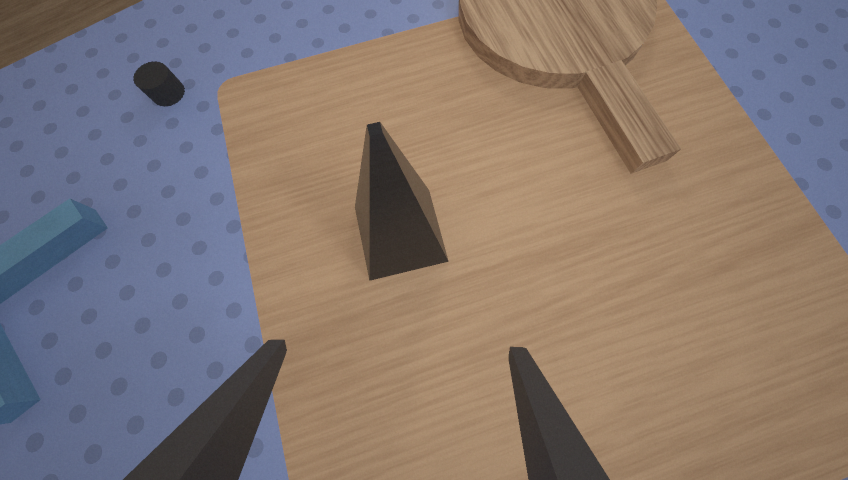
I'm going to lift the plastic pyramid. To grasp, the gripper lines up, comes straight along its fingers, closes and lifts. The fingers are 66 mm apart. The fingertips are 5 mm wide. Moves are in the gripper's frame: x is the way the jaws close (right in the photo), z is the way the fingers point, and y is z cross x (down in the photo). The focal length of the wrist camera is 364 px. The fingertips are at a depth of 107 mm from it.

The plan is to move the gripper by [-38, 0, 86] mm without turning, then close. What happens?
A finger hits the plastic pyramid on the way in.

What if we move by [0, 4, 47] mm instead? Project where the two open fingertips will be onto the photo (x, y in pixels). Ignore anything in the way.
[329, 270] and [488, 274]

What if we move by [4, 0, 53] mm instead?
[341, 256] and [496, 260]

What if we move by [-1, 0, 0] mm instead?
[282, 344] and [505, 351]
